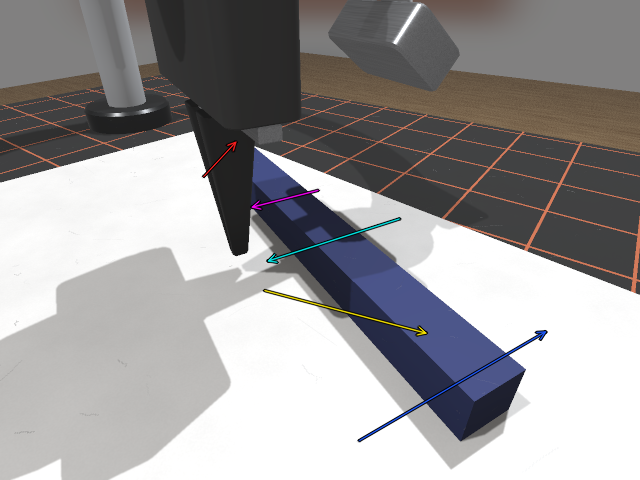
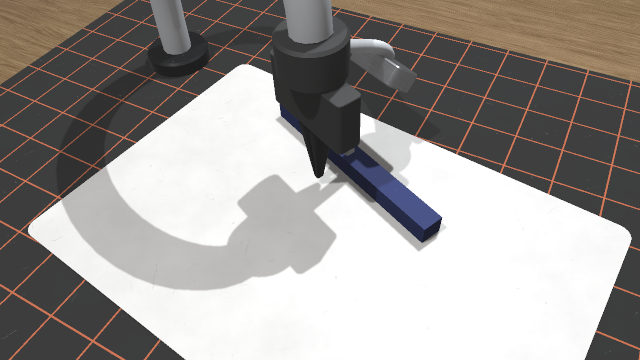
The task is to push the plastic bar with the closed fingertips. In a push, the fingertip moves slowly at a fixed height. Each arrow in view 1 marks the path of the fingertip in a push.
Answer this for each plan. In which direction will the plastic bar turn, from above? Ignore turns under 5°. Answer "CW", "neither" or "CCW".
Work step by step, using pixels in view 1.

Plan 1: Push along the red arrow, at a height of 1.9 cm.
Center of mass: (314, 234)
Path: (203, 176) to (235, 142)
Looking along the push, its line passes 8.9 cm left of the center of mass.
The fingertip meets that side 52° from head-on, so it slides along it, and the force ends up near the center of mass.
Answer: neither
